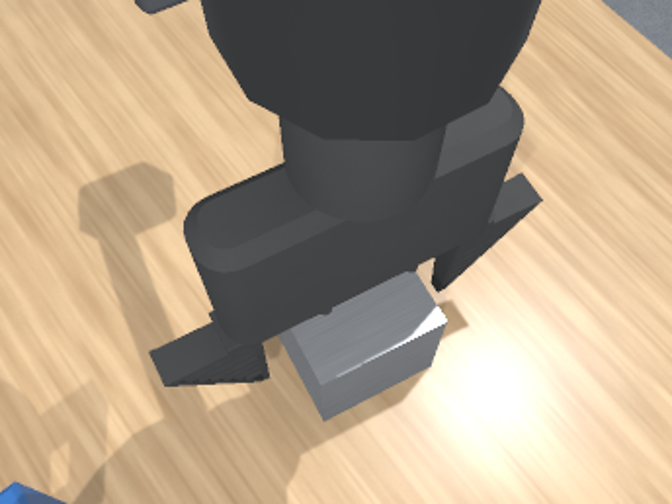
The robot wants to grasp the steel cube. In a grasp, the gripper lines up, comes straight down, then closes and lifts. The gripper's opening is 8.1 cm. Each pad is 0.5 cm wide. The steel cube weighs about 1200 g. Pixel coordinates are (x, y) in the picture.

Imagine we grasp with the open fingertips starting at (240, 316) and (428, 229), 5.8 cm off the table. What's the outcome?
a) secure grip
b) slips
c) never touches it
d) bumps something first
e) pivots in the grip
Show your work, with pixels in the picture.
Way in: clear.
Between the pads: nothing. They close 0.4 cm short of it.
Answer: c
